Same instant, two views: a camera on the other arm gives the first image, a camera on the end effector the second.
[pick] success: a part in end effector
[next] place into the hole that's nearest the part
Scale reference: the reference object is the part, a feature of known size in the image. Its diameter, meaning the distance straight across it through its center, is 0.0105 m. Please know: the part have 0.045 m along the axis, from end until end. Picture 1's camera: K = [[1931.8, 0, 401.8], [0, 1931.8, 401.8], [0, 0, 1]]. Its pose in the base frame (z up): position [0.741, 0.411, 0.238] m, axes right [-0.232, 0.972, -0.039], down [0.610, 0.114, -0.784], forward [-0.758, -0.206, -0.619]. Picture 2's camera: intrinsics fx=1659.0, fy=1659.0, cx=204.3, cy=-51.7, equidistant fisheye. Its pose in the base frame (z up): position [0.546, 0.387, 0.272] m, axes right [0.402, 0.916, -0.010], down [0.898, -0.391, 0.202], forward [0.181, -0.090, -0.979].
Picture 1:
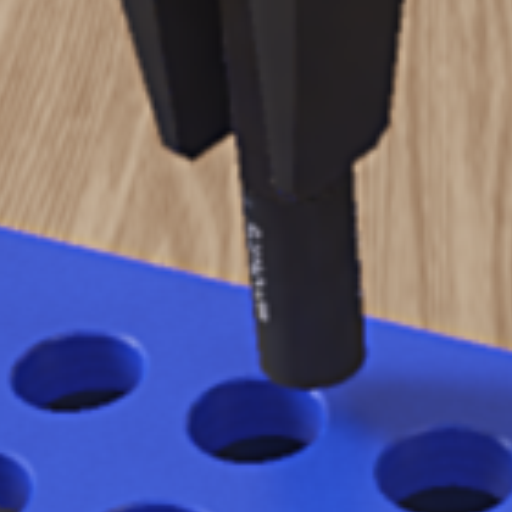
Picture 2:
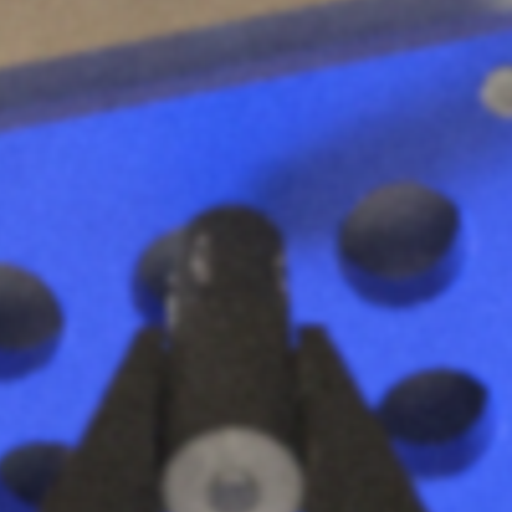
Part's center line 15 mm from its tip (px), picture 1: [301, 229]

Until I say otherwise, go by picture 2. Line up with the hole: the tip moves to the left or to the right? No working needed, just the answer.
Left

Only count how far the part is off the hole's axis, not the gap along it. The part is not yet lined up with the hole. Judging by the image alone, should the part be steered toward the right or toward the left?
Toward the left
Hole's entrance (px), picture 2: [200, 287]
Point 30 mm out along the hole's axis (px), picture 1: [226, 149]
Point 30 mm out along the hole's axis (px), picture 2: [195, 432]
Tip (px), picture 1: [312, 360]
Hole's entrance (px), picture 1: [256, 418]
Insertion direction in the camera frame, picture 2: [0.01, -0.20, 0.98]
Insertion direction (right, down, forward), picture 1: [0.04, 0.78, 0.62]

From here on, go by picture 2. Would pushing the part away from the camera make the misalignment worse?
No

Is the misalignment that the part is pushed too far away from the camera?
No
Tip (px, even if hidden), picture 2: [230, 253]

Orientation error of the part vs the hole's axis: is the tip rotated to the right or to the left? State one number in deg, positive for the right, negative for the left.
0.0
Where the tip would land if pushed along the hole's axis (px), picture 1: [316, 399]
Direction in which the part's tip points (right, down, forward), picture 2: [0.01, -0.20, 0.98]
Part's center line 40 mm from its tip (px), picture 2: [232, 461]
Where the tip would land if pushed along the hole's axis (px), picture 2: [230, 234]
